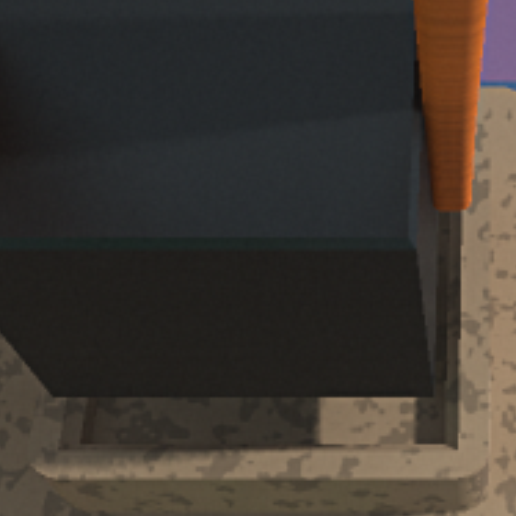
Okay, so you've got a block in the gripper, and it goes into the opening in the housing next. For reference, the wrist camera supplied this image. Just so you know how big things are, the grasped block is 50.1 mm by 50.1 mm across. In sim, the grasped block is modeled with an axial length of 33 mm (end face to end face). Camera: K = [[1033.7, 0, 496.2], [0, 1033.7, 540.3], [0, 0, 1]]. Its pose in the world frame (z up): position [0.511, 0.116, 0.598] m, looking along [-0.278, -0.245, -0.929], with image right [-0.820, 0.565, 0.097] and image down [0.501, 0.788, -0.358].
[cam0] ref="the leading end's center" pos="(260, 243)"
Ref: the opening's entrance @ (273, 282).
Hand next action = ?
It's lined up and straight, so push it straight in.
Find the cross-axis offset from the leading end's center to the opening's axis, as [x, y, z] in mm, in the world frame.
[0.0, 0.1, 0.0]
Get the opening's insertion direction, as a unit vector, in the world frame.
[-0.08, 0.05, -1.00]
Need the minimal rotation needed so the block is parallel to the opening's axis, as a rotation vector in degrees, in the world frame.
[0, 0, 0]
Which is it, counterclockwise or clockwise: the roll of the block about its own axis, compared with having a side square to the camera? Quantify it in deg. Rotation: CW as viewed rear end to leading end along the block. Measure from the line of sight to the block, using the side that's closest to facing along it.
Clockwise, 20°
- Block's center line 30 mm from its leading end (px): (204, 79)
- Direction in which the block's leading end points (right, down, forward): [0.00, 0.36, 0.93]
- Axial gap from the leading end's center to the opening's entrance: 9.0 mm
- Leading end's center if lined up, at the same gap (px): (260, 244)
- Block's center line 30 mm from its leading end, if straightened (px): (204, 79)
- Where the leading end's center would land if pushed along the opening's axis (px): (273, 281)
